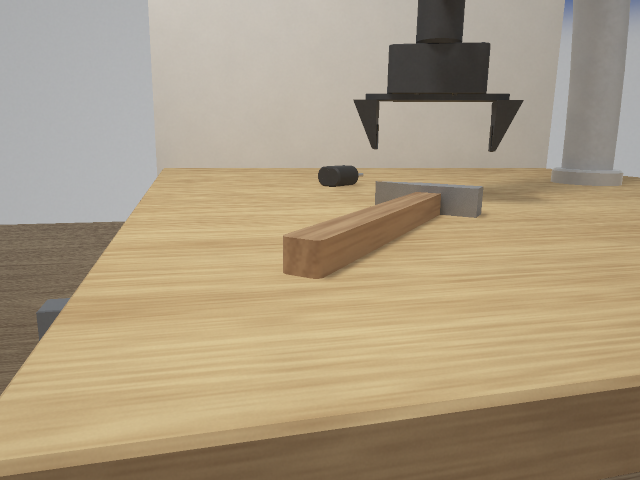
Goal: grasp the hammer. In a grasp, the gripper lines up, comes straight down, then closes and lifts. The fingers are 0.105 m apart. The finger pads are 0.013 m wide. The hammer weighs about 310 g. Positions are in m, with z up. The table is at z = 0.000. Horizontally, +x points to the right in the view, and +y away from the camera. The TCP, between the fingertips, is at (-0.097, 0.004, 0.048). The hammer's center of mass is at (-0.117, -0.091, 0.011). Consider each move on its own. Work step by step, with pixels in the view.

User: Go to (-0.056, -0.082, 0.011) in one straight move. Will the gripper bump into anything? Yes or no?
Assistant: Path of the gripper's tip: (432, 150) to (503, 201)
Height above the table: 0.048 m to 0.011 m
After 0.081 m, a finger hits the hammer at (421, 182).
Answer: Yes

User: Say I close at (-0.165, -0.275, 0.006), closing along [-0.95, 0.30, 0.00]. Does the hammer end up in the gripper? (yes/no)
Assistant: Open fingertips: (295, 257) and (546, 280)
Their height above the table: 0.006 m
Way in: a finger hits the hammer at (290, 236).
Answer: no
